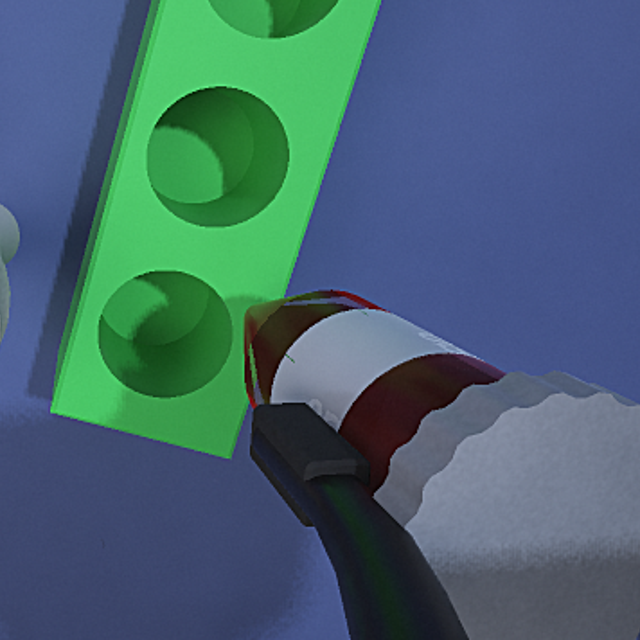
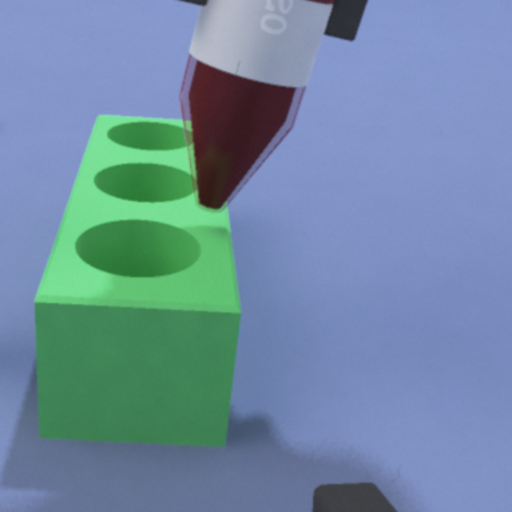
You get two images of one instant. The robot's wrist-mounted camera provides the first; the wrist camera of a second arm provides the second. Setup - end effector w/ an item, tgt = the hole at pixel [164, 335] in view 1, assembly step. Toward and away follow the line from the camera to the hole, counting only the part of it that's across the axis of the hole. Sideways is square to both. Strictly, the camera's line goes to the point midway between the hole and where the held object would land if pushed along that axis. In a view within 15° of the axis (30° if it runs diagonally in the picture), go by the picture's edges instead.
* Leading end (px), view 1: [259, 318]
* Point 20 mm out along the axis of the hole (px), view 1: [175, 371]
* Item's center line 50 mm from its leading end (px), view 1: [410, 437]
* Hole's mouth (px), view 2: [138, 246]
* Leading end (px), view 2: [209, 207]
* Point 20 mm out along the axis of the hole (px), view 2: [141, 169]
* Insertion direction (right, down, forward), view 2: [-0.07, 0.88, 0.48]
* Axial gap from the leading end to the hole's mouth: 6.6 mm
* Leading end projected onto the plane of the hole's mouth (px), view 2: [207, 230]
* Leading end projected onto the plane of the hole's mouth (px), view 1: [252, 308]
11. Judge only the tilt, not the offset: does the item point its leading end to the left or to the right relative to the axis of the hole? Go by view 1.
Left
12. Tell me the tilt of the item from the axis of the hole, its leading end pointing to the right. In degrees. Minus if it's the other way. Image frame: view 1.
-9
